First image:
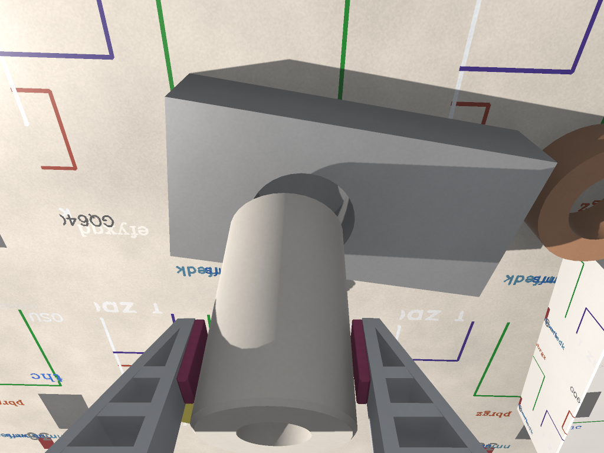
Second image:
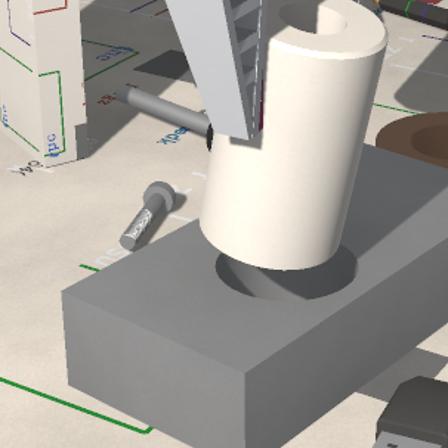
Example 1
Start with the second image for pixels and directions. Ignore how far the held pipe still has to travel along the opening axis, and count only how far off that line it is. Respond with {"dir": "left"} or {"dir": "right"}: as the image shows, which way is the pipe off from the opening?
{"dir": "left"}
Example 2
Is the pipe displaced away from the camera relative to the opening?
No
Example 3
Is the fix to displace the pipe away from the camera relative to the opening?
Yes
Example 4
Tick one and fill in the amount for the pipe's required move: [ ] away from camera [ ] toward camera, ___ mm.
Away from camera, 2.8 mm
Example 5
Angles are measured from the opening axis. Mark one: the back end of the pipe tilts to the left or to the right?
right
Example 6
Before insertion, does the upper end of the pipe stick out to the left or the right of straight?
right
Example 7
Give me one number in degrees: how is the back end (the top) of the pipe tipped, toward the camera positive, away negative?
+6°
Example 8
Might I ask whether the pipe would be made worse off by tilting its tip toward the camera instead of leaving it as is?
No
